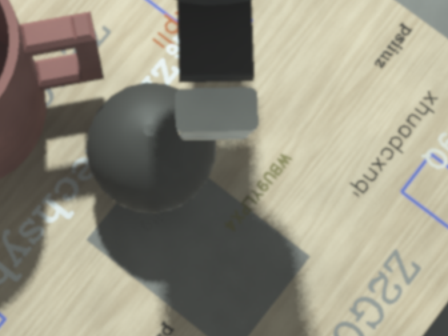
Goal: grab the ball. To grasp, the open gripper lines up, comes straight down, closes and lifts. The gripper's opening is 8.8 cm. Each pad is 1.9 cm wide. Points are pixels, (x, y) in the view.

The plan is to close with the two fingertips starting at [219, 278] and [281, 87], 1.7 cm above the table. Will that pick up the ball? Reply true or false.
false
